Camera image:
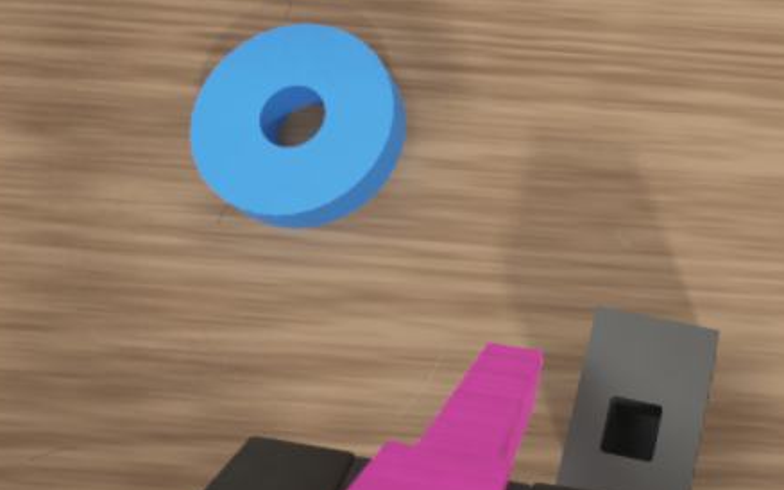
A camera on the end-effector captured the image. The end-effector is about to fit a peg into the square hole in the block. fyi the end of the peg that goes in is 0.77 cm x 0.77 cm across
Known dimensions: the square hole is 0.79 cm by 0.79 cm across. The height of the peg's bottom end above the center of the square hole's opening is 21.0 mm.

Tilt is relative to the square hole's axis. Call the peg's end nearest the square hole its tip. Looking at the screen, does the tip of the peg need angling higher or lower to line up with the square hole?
Lower
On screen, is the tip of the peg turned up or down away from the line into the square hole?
up
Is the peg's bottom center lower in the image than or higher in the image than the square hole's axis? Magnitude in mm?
5 mm higher
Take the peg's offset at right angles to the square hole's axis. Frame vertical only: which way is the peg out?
Toward the top
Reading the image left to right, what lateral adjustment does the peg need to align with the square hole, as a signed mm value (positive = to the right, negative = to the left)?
+15 mm
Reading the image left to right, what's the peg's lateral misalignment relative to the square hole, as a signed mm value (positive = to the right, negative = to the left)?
-15 mm
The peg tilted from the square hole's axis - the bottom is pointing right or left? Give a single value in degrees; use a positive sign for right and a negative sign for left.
-3
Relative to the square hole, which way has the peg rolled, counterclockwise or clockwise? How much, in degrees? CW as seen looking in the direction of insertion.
2 degrees counterclockwise
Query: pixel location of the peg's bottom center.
[509, 376]
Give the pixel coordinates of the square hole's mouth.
[631, 428]
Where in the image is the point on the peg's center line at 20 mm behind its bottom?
[490, 413]
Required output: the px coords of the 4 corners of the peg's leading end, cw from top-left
[486, 342], [544, 351], [532, 411], [475, 401]
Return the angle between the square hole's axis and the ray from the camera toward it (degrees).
5
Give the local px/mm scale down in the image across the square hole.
7.3
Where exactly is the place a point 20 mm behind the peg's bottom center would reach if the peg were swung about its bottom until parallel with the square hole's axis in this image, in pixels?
[485, 357]
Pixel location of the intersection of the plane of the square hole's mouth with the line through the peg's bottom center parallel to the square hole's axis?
[529, 392]
